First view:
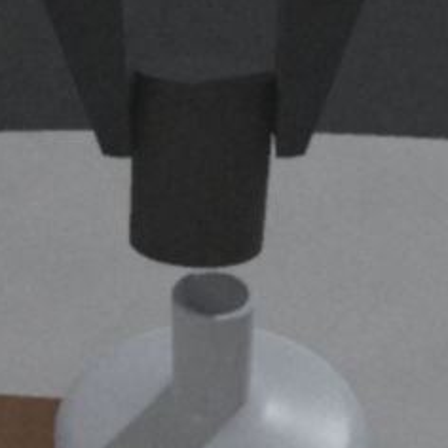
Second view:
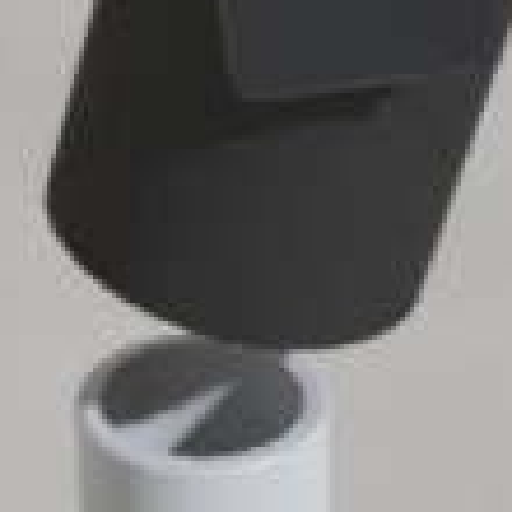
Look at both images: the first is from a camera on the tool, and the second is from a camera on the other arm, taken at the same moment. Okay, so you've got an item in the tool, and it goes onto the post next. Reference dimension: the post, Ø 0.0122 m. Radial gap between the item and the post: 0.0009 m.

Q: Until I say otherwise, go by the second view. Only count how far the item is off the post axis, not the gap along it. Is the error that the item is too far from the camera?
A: Yes

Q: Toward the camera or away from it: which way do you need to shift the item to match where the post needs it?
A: Toward

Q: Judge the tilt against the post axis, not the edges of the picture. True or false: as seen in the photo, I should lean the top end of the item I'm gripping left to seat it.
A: True

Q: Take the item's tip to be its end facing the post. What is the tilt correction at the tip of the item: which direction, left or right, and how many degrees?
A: Right, 14°

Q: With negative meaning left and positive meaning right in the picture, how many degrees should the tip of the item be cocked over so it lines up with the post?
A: 14°

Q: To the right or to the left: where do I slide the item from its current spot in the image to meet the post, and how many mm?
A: To the left, 1.5 mm
